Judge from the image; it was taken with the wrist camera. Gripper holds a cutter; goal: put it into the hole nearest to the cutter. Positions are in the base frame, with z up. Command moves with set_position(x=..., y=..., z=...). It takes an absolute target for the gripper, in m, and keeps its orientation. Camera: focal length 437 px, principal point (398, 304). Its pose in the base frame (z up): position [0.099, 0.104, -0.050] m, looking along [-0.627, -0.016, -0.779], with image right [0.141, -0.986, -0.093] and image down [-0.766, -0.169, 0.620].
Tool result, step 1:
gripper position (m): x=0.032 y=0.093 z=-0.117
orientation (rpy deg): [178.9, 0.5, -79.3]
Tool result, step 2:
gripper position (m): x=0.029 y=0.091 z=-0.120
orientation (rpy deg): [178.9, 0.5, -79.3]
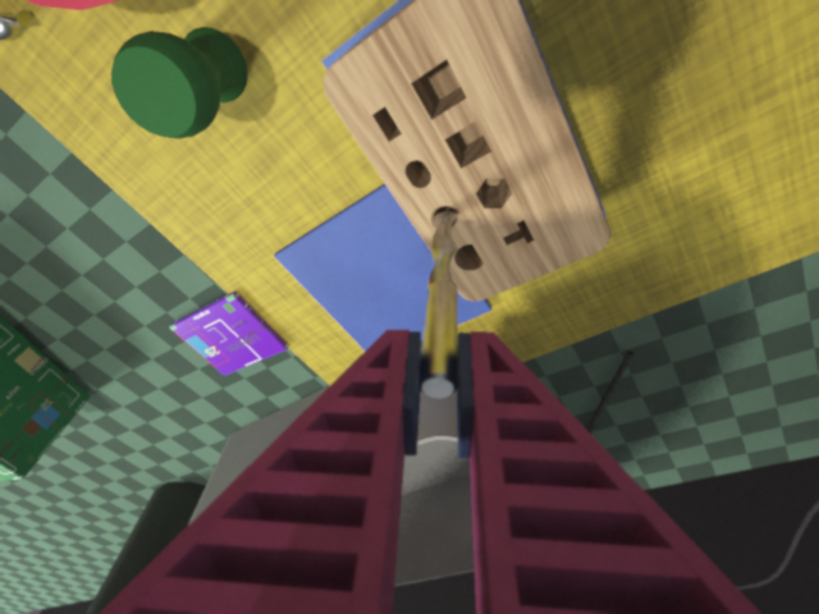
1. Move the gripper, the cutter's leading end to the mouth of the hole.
set_position(x=0.028, y=0.091, z=-0.121)
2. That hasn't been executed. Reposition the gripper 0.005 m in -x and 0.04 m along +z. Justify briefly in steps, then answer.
Now at x=0.029 y=0.091 z=-0.120
Move by x=-0.005 y=0.000 z=0.040
x: 0.029 - 0.005 = 0.024
y: 0.091 + 0.000 = 0.091
z: -0.120 + 0.040 = -0.080
Answer: set_position(x=0.024, y=0.091, z=-0.080)
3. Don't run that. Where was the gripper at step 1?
x=0.032 y=0.093 z=-0.117
